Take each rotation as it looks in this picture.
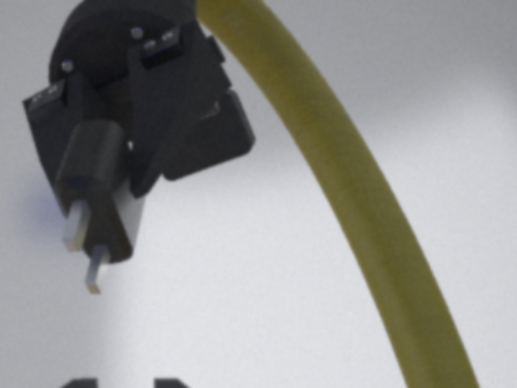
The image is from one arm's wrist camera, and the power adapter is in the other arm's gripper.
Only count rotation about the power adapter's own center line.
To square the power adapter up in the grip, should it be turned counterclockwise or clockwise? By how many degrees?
Counterclockwise, 15°
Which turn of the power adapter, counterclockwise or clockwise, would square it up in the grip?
Counterclockwise
